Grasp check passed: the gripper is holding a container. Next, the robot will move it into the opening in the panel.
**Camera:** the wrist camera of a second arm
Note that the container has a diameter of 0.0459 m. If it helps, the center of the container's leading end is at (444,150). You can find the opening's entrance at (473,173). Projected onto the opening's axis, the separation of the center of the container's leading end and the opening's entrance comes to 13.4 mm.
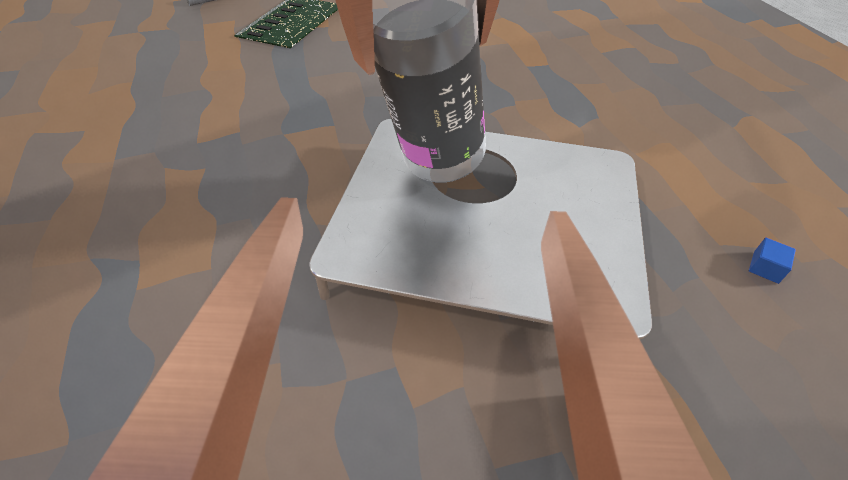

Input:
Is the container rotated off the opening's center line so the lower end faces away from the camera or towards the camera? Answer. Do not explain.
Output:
away

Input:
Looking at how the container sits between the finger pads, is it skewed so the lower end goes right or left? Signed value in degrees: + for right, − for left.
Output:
+16

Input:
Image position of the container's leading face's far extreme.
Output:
(446,121)

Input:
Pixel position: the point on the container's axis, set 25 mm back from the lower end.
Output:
(438,119)

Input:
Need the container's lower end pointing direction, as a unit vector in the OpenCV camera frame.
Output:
[0.15, 0.46, 0.88]

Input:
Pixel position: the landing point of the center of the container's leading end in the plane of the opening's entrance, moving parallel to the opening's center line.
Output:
(443,169)

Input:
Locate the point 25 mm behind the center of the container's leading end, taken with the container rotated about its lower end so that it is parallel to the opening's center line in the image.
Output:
(446,110)
